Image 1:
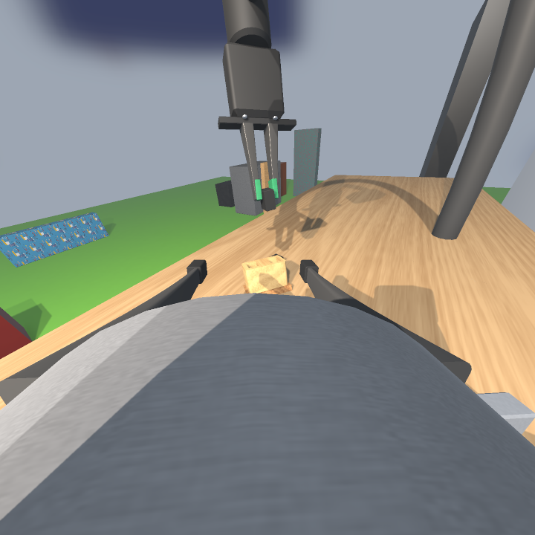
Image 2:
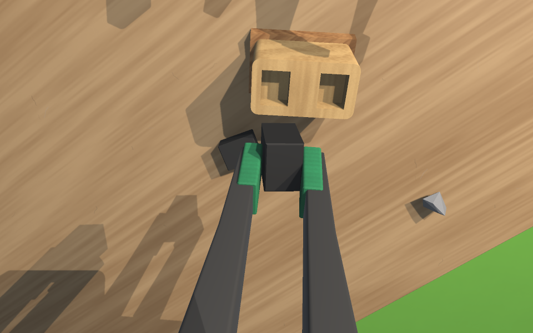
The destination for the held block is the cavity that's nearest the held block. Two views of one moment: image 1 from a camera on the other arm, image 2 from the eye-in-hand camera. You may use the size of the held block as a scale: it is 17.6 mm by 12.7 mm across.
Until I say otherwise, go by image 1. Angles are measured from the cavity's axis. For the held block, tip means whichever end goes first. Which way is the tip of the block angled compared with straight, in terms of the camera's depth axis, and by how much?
Away from the camera, 11°

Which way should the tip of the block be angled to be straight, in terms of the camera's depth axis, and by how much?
Toward the camera, 11°

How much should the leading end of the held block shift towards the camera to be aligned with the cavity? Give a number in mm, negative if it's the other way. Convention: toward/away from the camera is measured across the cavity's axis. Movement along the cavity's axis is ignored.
-5

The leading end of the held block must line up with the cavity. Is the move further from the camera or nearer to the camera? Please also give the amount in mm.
5 mm further

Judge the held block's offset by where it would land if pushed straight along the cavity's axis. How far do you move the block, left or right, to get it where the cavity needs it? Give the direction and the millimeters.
1 mm left

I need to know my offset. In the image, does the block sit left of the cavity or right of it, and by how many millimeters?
Right of it, 1 mm
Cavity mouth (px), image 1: (273, 259)
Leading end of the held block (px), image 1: (268, 208)
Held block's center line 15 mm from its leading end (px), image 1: (266, 196)
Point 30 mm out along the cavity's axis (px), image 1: (271, 238)
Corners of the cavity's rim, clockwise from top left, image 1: (266, 258), (276, 256), (281, 260), (271, 262)
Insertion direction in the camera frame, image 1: [0.13, 0.92, 0.37]
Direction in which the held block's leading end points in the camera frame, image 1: [0.14, 0.84, 0.53]
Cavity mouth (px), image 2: (275, 88)
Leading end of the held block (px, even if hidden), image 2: (277, 144)
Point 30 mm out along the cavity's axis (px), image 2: (275, 113)
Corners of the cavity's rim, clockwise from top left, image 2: (261, 70), (290, 71), (287, 106), (260, 105)
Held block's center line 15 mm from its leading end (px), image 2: (281, 159)
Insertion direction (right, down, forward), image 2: [0.01, -0.54, 0.84]
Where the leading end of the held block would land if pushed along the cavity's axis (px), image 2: (276, 79)
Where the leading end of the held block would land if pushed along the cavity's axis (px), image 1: (274, 260)

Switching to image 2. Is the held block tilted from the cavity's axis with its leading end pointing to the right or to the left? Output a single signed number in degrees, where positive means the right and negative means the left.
-5
